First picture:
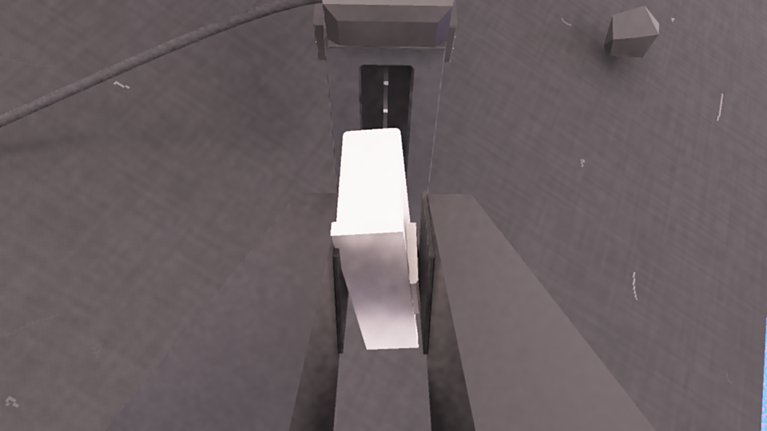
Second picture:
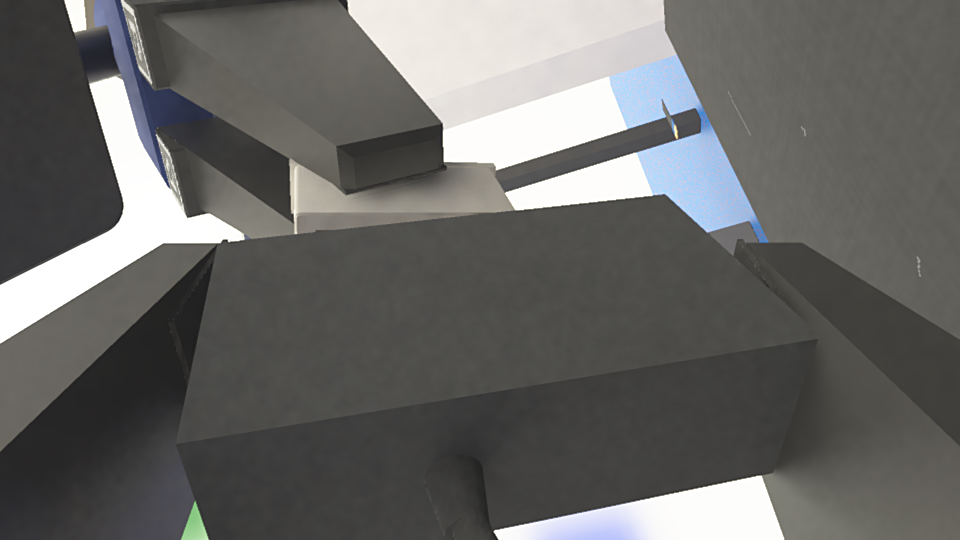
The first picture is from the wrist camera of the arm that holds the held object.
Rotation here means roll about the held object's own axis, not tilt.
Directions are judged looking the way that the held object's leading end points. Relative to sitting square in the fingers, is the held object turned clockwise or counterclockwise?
counterclockwise
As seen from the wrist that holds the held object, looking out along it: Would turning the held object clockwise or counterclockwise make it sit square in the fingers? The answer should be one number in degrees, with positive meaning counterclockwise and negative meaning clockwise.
-6
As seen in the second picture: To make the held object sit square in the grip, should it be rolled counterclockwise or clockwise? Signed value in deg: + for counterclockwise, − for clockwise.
6
